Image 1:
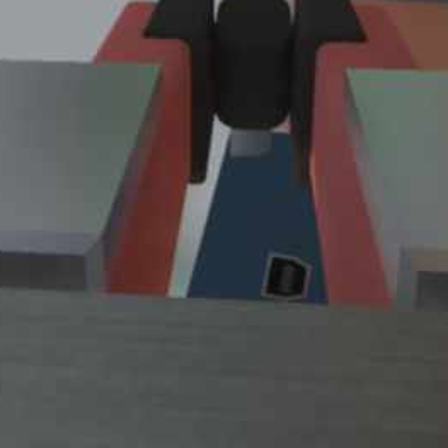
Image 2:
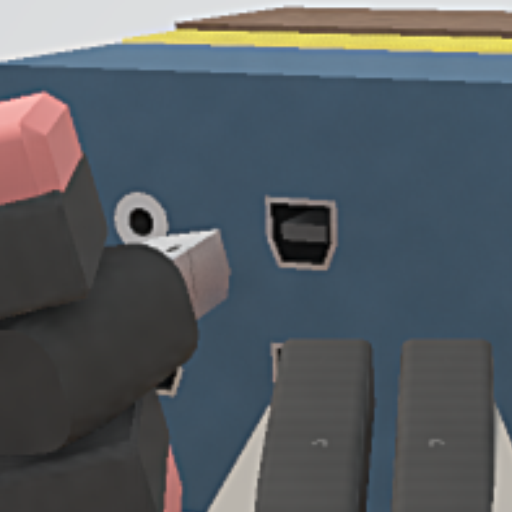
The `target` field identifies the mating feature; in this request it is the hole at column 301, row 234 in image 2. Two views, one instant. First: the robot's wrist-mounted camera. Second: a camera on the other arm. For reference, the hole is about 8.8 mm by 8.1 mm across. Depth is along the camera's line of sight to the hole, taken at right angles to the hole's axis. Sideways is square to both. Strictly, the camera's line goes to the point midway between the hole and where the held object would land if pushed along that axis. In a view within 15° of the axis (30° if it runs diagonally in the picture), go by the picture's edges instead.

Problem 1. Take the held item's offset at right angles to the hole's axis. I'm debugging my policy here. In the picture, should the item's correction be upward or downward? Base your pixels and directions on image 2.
Downward
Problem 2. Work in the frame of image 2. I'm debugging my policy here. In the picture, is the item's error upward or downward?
Upward
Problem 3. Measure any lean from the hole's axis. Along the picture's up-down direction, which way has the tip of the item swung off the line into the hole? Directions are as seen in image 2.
Upward
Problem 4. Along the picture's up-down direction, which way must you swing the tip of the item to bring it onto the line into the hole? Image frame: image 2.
Downward
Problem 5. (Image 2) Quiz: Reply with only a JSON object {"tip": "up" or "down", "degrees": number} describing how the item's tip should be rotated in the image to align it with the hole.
{"tip": "down", "degrees": 5}
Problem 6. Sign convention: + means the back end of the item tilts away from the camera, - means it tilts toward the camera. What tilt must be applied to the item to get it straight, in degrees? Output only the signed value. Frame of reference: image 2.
-3
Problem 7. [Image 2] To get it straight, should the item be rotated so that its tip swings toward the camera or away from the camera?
Away from the camera
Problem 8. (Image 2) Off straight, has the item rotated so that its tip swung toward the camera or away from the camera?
Toward the camera
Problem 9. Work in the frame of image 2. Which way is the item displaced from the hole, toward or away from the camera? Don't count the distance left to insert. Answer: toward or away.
toward
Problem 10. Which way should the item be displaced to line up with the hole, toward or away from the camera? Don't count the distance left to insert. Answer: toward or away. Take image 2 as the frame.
away
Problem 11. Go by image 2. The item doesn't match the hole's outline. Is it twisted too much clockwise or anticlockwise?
anticlockwise
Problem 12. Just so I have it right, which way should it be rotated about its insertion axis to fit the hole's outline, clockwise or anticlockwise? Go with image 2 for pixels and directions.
Clockwise
